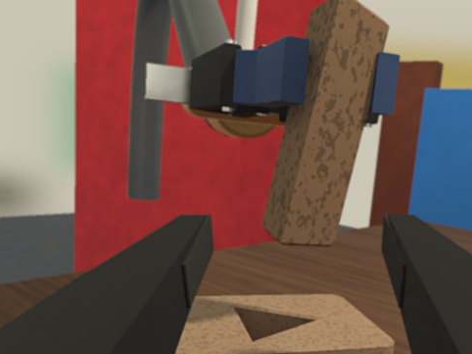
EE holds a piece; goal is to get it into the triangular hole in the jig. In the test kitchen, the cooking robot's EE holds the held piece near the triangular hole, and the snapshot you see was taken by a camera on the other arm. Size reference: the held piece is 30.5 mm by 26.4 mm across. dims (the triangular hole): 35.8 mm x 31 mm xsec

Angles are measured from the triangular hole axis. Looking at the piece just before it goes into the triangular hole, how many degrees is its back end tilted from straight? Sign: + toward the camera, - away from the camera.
-2°

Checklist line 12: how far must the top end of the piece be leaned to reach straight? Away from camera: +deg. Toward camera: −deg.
-2°

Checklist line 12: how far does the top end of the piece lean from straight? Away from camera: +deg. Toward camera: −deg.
2°

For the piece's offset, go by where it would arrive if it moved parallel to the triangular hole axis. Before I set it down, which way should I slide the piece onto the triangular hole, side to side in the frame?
Left

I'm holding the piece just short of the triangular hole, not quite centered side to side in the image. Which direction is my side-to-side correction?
Leftward.

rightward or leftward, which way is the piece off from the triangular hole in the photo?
rightward

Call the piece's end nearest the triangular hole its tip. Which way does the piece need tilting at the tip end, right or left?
Right

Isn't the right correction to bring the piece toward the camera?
Yes

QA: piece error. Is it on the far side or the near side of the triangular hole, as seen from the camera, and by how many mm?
Far side, 4 mm
